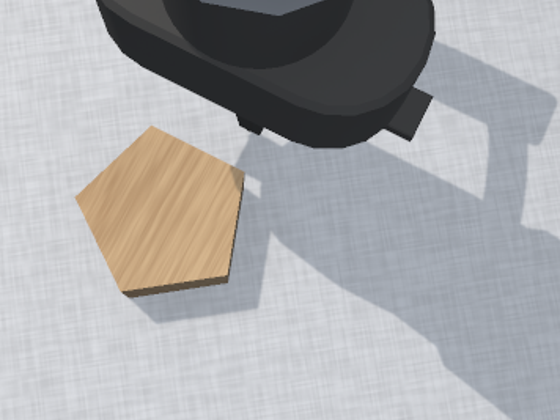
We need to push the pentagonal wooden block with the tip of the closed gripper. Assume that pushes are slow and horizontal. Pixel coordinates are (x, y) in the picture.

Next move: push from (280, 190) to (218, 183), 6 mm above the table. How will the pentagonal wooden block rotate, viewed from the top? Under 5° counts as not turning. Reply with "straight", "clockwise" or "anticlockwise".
anticlockwise
